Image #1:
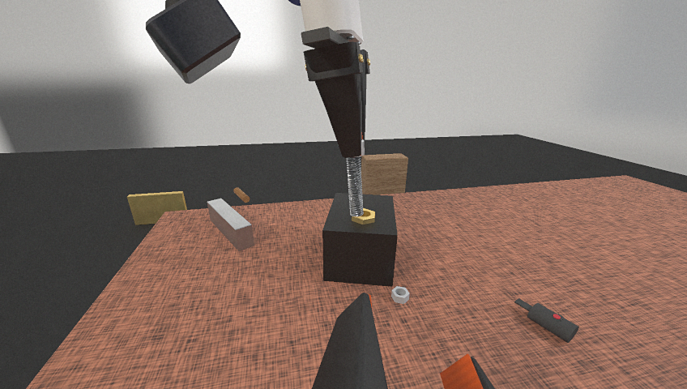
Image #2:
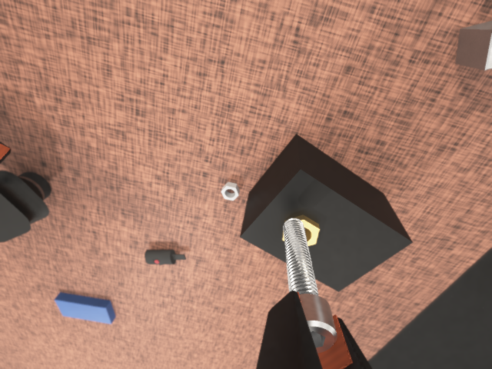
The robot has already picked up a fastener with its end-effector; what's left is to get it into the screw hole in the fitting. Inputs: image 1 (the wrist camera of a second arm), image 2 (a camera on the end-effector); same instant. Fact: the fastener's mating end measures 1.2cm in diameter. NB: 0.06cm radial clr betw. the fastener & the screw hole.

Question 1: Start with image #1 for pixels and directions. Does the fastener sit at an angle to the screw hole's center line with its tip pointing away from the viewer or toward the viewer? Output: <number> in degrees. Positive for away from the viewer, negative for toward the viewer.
-1
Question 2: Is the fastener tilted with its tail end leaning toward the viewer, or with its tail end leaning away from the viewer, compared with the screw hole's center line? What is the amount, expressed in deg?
Away, 1 degree
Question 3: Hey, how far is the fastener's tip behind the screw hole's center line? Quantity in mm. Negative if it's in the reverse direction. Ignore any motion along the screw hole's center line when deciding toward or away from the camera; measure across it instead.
-10
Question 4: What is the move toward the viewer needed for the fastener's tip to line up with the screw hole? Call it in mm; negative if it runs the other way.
-10
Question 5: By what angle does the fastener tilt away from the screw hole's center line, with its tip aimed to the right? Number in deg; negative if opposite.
5
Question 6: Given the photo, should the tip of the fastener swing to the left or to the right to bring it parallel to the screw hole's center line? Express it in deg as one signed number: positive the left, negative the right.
5
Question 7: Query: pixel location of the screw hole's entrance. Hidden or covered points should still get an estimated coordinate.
[363, 213]
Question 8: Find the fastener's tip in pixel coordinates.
[356, 214]
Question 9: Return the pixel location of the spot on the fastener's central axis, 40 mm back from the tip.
[354, 170]
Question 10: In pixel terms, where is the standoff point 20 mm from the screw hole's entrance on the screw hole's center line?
[364, 193]
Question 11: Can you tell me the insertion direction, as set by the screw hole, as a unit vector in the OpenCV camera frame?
[-0.01, 0.92, 0.38]
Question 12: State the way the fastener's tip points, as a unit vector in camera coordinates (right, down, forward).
[0.07, 0.93, 0.37]
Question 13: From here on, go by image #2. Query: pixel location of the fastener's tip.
[293, 226]
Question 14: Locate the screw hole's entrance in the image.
[300, 235]
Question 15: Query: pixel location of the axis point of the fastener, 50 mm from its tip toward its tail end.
[304, 301]
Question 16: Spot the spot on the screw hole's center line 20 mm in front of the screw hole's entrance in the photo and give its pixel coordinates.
[302, 260]
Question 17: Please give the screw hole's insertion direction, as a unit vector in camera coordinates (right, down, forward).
[0.12, -0.53, 0.84]
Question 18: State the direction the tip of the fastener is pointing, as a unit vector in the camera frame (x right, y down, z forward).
[0.07, -0.47, 0.88]
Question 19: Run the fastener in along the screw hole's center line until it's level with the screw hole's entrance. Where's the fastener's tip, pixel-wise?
[293, 221]
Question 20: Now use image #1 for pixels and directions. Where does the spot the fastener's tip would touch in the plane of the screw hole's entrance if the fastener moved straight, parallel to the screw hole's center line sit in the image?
[356, 218]
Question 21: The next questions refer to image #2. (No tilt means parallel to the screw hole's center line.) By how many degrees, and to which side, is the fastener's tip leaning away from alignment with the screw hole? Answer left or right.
4 degrees, left
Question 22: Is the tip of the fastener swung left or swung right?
It's swung left.
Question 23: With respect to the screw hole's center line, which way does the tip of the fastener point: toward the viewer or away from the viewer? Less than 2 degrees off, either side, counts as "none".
Away
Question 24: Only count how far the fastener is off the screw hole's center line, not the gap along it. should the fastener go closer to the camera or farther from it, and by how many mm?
farther from the camera, 11 mm
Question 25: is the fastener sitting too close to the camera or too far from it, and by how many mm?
too close to the camera, 11 mm
